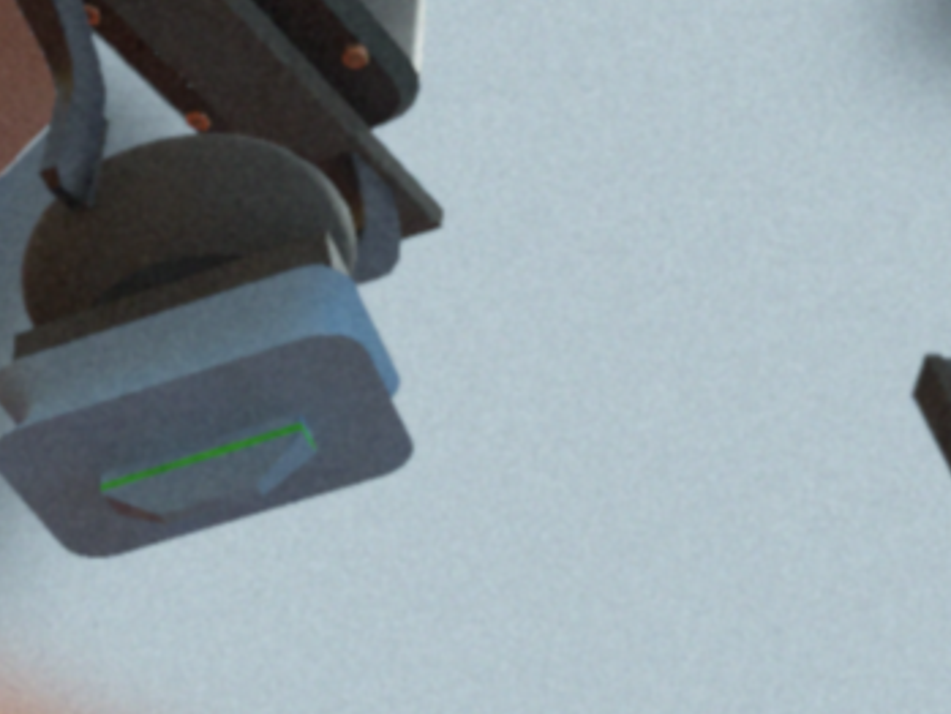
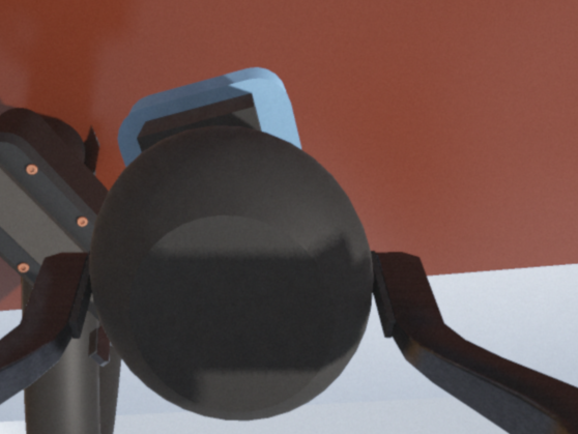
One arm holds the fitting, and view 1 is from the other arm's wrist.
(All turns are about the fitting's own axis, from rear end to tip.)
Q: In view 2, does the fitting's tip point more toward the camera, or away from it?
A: away
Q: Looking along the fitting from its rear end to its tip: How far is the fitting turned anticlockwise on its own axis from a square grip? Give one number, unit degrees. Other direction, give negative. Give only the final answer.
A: +15
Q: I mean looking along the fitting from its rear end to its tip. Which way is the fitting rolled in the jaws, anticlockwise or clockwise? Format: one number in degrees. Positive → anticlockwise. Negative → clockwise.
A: +15
